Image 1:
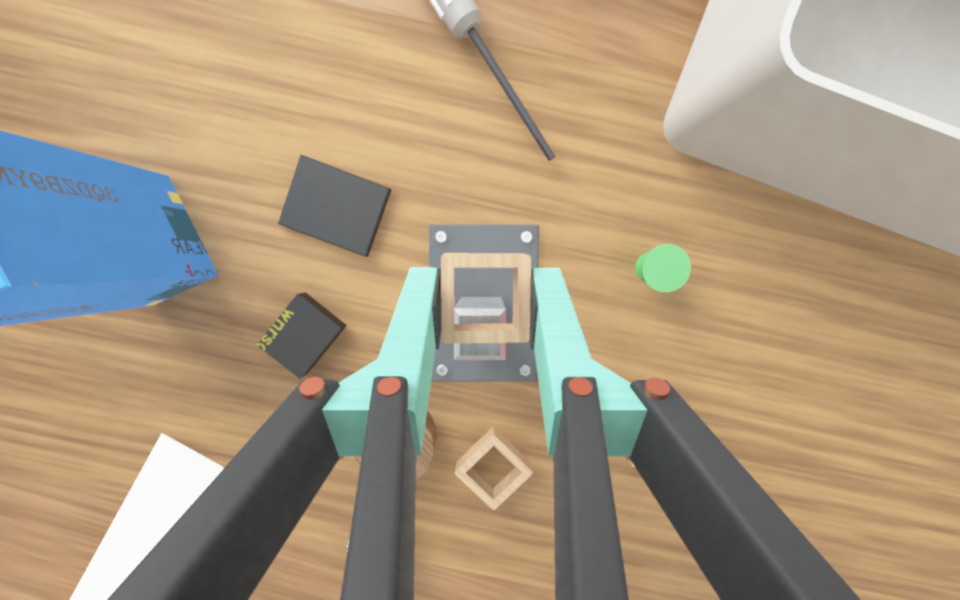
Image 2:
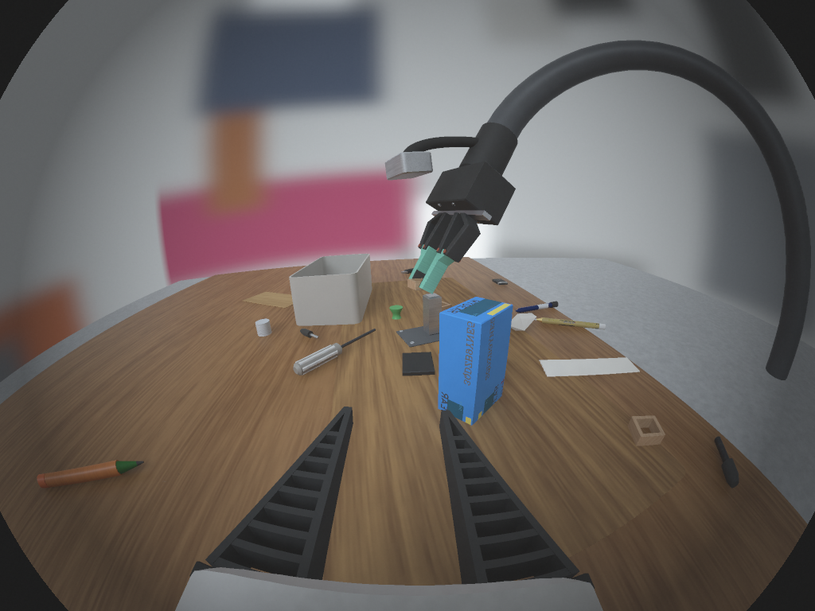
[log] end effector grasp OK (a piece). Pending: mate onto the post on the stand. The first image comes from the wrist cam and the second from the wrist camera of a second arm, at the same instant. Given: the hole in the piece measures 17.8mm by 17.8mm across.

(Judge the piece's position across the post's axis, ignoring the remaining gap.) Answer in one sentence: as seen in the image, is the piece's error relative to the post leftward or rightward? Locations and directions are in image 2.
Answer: Its error is leftward.

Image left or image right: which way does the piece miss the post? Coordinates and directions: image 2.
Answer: Image left

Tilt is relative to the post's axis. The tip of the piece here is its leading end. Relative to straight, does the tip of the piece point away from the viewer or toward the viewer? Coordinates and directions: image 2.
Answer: toward

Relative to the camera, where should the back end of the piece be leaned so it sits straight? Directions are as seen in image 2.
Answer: Toward the camera

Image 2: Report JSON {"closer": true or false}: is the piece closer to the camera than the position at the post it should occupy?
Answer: {"closer": true}
